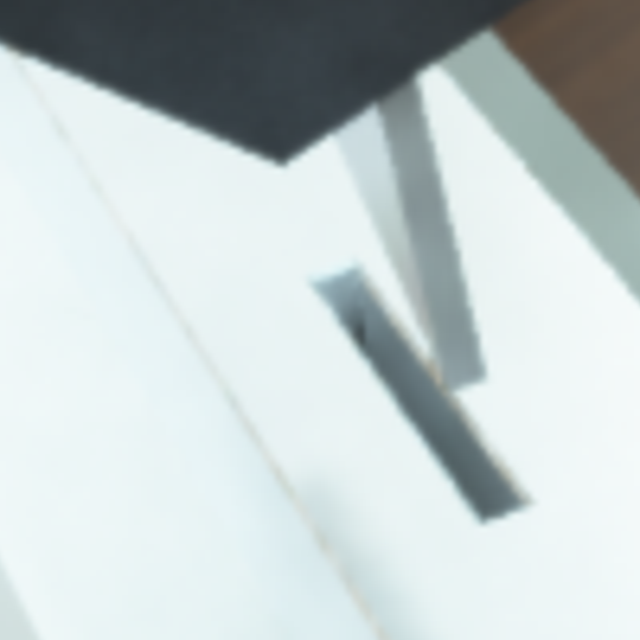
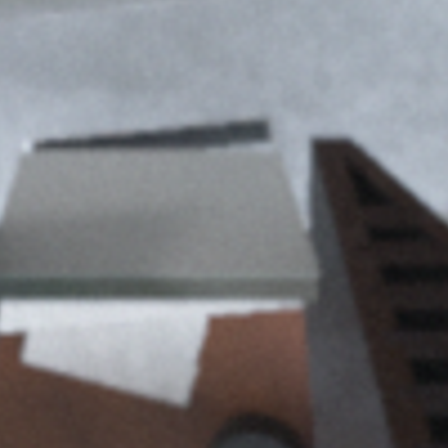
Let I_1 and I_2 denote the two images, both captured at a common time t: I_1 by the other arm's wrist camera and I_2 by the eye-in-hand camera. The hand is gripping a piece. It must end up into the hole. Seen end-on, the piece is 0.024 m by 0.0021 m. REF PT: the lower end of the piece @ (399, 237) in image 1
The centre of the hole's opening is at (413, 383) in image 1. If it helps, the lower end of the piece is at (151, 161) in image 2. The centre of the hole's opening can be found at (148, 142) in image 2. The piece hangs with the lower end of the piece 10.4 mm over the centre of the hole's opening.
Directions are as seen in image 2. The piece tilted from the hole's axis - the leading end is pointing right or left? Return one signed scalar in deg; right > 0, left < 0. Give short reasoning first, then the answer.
Leading end at (151, 161)
30 mm back along its center line: (151, 279)
If it were straight, that would be at (105, 245)
The difference has a component of 44.9 px right
At about 13.76 px/mm, that's 44.9 / 13.76 = 3.3 mm
Its tail end leans asin(3.3 / 30) = 6° that way, so its leading end points left
Answer: -6
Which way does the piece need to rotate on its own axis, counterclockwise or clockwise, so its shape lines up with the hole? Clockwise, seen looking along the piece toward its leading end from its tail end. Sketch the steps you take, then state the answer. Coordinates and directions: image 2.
Across its leading end, its midline runs from (21, 161) to (280, 161)
Matched to the hole, that would run from (22, 176) to (279, 145)
So it's rolled about 7° clockwise
Answer: counterclockwise
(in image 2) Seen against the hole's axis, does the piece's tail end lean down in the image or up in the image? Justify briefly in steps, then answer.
Leading end at (151, 161)
30 mm back along its center line: (151, 279)
If it were straight, that would be at (105, 245)
The difference has a component of 33.2 px down in the image
At about 14.08 px/mm, that's 33.2 / 14.08 = 2.4 mm
Its tail end leans asin(2.4 / 30) = 5° that way, so its leading end points up in the image
Answer: down
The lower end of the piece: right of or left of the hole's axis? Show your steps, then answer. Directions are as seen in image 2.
Leading end at (151, 161), hole at (148, 142)
Gap along the axis ≈ 10.4 mm
Pushed straight in, it lands at (162, 139)
Its miss has a component of 14.2 px right
Scale that way ≈ 9.97 px/mm
Offset = 14.2 / 9.97 = 1.4 mm
Answer: right
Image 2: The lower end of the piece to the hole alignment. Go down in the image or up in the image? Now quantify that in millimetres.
down, 0.3 mm
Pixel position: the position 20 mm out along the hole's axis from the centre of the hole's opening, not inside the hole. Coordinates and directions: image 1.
(358, 64)
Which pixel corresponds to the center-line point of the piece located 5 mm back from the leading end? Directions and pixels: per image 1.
(381, 163)
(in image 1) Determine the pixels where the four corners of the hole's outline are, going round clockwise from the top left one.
(311, 276), (351, 262), (526, 502), (482, 519)
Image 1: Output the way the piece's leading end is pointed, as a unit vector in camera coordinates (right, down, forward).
[0.13, 0.65, 0.75]
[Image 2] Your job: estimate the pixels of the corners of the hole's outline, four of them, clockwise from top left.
(27, 142), (268, 118), (271, 143), (30, 166)
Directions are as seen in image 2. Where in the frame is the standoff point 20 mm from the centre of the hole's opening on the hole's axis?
(122, 187)
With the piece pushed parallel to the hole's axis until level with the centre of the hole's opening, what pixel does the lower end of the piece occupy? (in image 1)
(426, 397)
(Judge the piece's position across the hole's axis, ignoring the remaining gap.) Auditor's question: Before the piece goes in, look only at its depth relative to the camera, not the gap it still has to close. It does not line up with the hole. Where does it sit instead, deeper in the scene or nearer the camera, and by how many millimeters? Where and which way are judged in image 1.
Nearer the camera, 1.3 mm
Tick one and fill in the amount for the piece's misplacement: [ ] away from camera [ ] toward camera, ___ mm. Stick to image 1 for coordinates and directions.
Toward camera, 1.3 mm
